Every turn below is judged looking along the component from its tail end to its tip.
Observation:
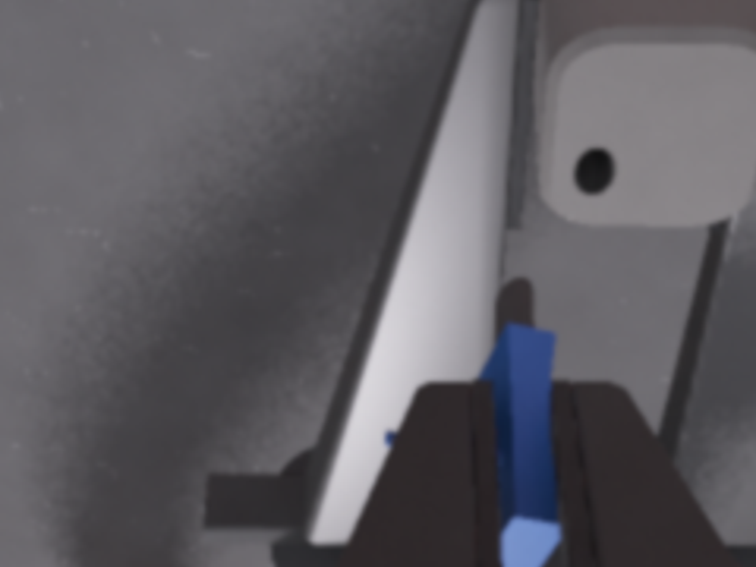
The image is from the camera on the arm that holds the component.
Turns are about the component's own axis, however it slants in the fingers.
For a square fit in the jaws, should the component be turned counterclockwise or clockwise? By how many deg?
counterclockwise, 17.2°
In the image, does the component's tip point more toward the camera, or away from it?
away
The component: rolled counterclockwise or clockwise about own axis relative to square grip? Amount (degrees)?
clockwise, 17.2°
